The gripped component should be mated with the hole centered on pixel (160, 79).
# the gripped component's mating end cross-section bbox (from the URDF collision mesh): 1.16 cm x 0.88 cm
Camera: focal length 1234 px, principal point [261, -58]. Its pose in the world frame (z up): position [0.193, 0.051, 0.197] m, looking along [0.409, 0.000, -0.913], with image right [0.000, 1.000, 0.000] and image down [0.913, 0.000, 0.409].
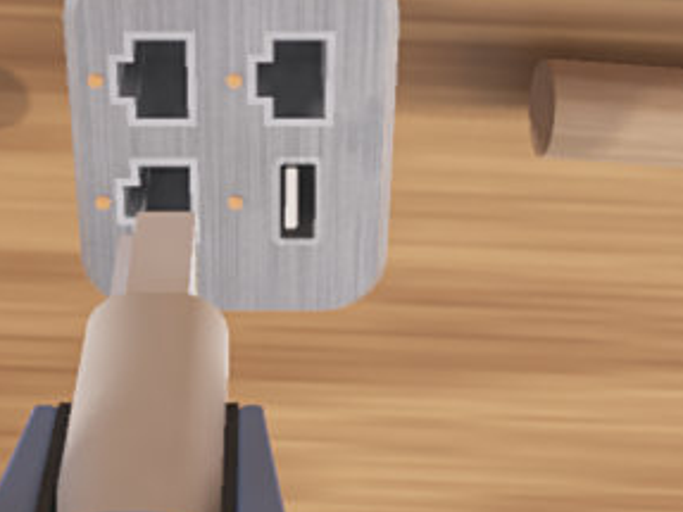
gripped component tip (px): [168, 251]
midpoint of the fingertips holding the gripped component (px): [150, 435]
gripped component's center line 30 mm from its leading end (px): [146, 455]
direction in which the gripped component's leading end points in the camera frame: [0.00, -0.41, 0.91]
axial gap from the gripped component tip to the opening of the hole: 23.8 mm
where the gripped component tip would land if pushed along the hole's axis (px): [180, 138]
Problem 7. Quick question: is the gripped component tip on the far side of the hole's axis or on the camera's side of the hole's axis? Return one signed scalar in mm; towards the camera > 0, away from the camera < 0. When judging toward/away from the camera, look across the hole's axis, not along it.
-8.6
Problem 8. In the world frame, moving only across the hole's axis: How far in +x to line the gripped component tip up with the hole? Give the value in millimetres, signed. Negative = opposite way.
-9.0
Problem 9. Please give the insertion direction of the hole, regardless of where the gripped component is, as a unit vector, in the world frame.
[0.00, 0.00, -1.00]
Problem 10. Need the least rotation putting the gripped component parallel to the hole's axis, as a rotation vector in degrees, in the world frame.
[0, 0, 0]
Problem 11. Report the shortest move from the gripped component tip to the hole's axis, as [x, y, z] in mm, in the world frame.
[-9.0, -2.4, 0.0]
